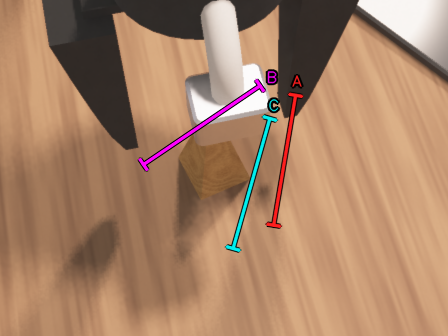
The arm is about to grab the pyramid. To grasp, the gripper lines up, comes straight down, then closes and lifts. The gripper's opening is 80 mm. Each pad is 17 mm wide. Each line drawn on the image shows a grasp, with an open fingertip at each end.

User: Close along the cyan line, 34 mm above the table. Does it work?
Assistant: No.
